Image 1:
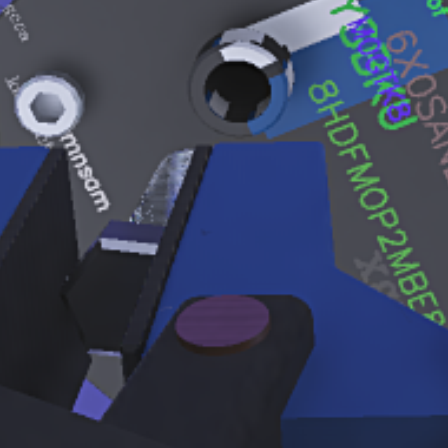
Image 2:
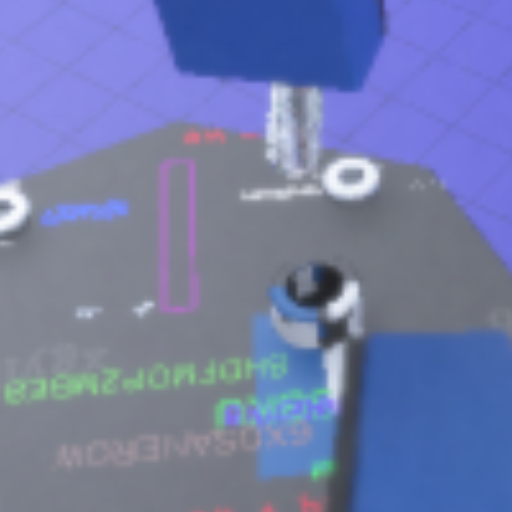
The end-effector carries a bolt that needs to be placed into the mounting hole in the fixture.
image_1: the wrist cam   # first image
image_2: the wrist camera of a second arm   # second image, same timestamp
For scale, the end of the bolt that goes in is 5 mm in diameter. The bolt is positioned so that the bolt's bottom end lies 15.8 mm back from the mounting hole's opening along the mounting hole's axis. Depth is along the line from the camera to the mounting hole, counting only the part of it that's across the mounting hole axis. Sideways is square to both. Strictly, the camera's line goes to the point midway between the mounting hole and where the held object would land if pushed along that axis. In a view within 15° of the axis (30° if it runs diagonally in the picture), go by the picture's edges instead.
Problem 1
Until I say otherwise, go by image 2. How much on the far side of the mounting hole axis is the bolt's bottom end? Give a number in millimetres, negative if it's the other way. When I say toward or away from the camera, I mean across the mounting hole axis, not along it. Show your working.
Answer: Image 2: tip at (294, 157), mounting hole at (315, 286)
Image 1: tip at (187, 177), mounting hole at (237, 91)
Let g be the gap along the axis, d the offset away from image 2's camera, and s the offset to the right in image 2
s ≈ -0.7 mm
In image 2 it looks 12.6 mm out along the axis: 0.67 g + 0.74 d = 12.6
In image 1 it looks -1.4 mm across the axis (right is positive): -0.7 d - 0.71 s = -1.4
Solving: g = 15.8 mm, d = 2.7 mm
Final answer: +2.7

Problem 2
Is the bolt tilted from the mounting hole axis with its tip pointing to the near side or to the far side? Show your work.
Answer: If it were straight, the bolt would be seen about 46° from end-on
It's seen about 42° from end-on
Its back end leans 46 - 42 = 4° to the near side, so its tip points to the far side
Final answer: far side

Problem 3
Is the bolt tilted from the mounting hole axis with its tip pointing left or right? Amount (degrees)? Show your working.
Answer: Tip at (294, 157)
10 mm back along its center line: (297, 85)
If it were straight, that would be at (286, 81)
The difference has a component of 10.5 px right
At about 10.69 px/mm, that's 10.5 / 10.69 = 1.0 mm
Its back end leans asin(1.0 / 10) = 6° that way, so its tip points left
Final answer: left, 6°

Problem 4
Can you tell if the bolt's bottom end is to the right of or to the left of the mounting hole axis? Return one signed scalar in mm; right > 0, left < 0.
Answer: -0.7
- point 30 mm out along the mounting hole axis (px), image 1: (184, 233)
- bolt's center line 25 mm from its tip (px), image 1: (135, 286)
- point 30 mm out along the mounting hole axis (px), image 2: (291, 65)
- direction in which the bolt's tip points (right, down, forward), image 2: [-0.09, 0.69, 0.71]
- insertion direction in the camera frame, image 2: [0.02, 0.74, 0.67]
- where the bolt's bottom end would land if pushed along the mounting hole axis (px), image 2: (306, 267)
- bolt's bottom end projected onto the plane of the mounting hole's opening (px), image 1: (214, 108)
